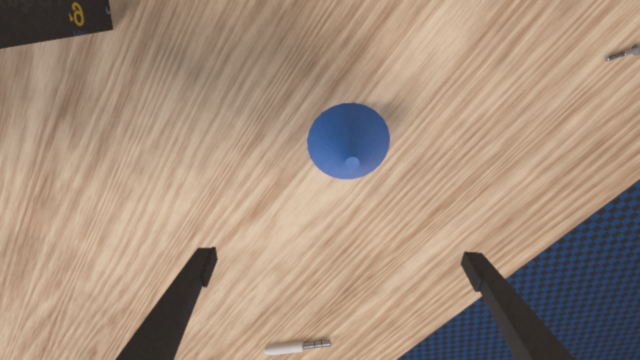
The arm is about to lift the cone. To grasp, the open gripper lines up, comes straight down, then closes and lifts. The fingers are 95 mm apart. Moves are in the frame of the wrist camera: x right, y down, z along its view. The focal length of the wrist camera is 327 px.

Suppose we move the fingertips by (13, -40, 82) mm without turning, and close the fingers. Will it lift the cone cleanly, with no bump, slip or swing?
No

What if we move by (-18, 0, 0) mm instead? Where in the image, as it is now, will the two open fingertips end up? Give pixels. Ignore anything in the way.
(170, 252) and (415, 257)

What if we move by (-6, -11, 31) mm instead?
(225, 216) and (421, 219)

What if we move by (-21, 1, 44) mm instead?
(204, 236) and (385, 239)

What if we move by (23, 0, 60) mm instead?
(291, 229) and (457, 232)

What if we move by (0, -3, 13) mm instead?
(226, 239) and (449, 243)

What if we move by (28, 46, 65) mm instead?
(300, 307) and (462, 309)

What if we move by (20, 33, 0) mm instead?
(268, 338) and (512, 342)

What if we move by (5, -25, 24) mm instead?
(243, 185) and (449, 190)
